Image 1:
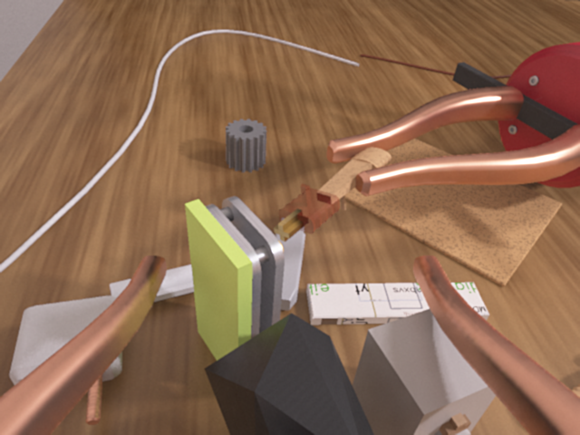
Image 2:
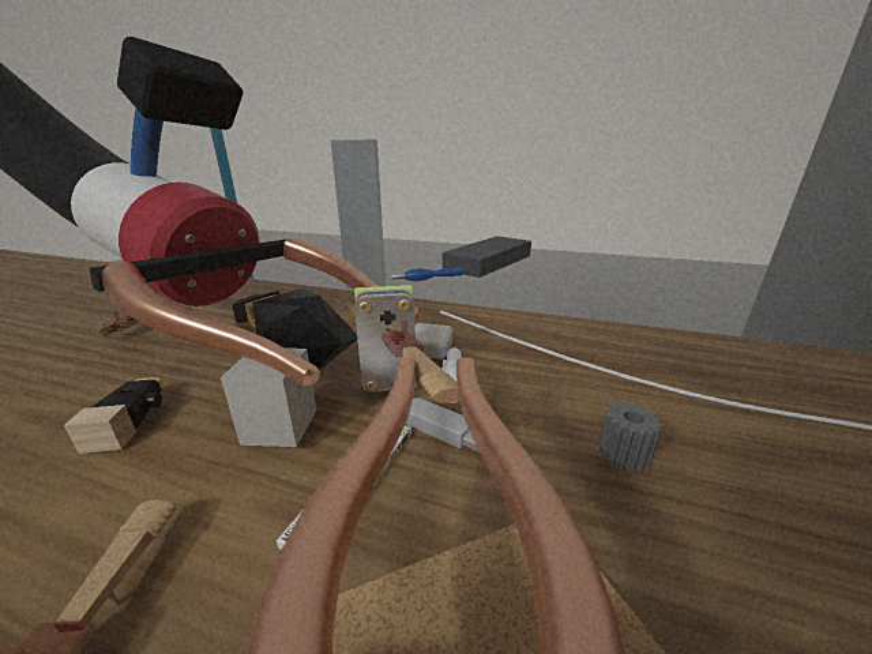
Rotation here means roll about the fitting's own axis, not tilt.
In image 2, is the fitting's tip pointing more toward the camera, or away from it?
Away
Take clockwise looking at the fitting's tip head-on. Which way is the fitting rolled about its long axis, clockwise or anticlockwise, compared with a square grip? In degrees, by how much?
11.8° anticlockwise
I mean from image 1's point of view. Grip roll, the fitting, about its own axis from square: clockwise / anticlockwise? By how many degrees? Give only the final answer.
11.8° anticlockwise
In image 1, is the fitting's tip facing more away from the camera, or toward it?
Toward
